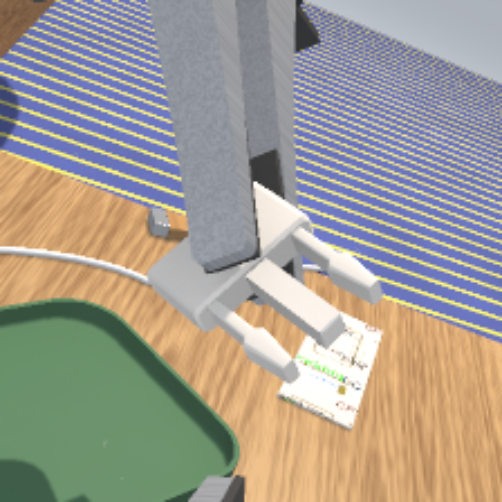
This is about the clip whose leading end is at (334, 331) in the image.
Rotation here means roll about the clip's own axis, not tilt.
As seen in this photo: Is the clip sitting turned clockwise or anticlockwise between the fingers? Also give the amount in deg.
18° clockwise
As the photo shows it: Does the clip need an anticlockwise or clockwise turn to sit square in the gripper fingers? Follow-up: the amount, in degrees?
18° anticlockwise
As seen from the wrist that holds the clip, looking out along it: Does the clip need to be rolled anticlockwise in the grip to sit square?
No
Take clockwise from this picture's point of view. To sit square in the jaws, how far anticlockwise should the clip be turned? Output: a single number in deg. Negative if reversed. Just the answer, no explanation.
18
